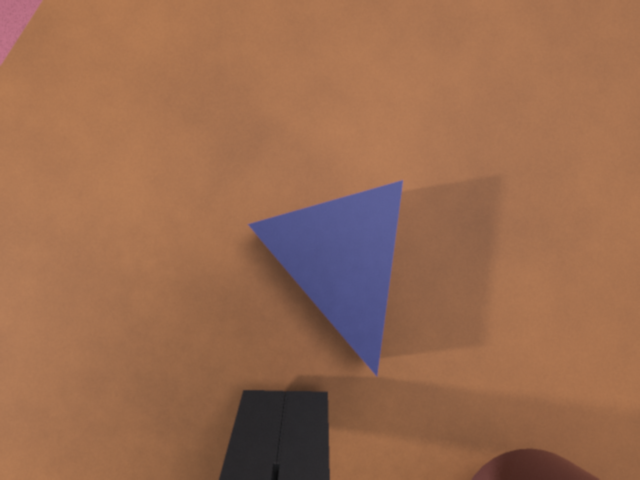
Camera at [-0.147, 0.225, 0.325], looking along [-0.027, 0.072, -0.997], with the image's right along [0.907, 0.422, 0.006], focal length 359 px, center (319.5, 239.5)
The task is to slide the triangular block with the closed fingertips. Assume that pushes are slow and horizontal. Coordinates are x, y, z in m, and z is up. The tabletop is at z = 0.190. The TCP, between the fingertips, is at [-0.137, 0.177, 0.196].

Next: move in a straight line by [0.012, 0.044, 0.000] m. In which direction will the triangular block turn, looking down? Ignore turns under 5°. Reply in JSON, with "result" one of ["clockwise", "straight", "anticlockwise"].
{"result": "anticlockwise"}

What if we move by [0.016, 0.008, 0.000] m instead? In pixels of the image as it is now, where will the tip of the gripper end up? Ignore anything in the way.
[337, 405]
